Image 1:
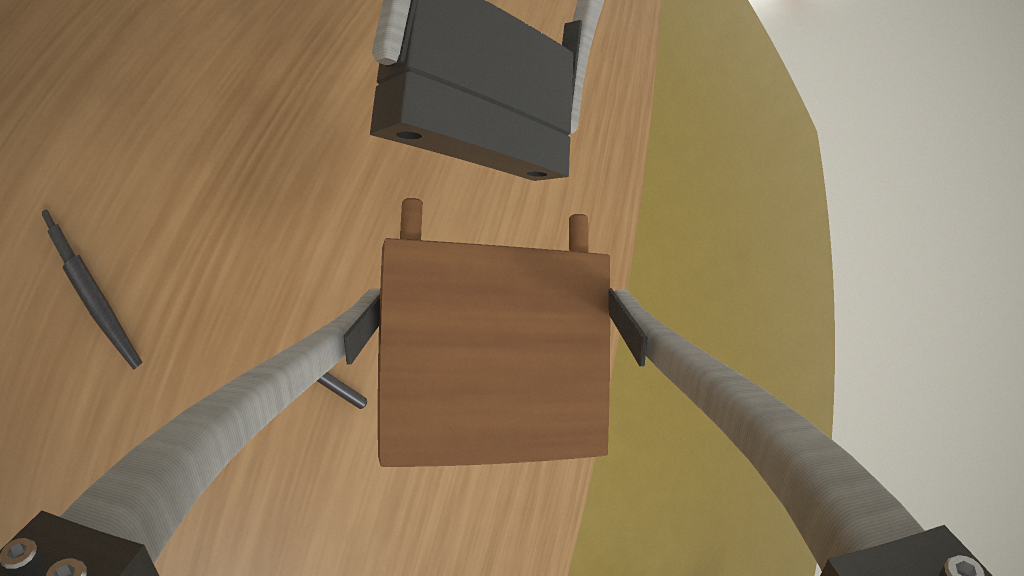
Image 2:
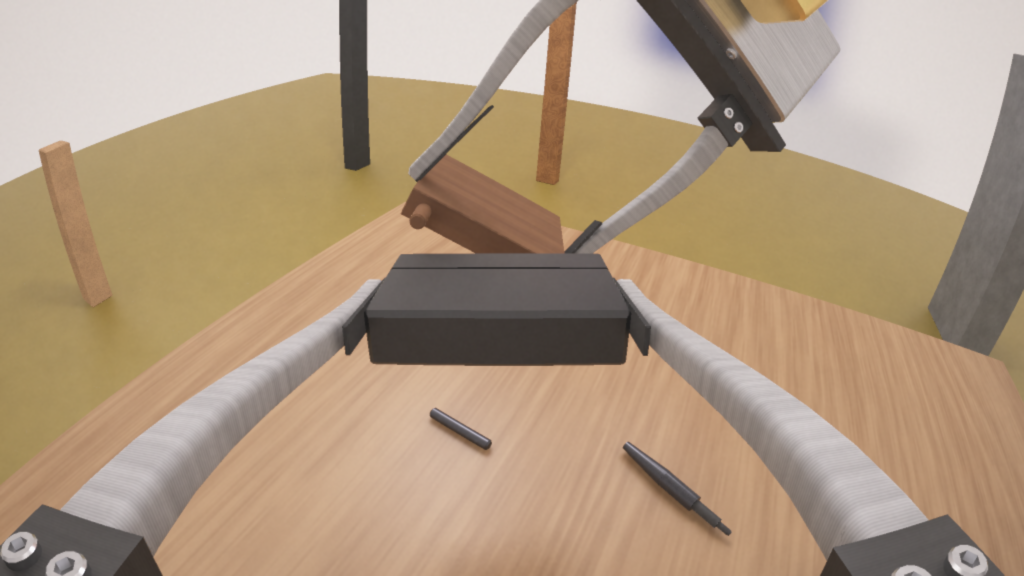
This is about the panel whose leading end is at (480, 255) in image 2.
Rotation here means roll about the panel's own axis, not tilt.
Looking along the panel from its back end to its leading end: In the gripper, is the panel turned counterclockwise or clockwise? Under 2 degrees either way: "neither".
Clockwise
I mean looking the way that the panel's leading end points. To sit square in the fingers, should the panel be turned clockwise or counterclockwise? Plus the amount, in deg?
17.3 degrees counterclockwise
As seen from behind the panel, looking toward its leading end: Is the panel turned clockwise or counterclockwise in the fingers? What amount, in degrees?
17.3 degrees clockwise
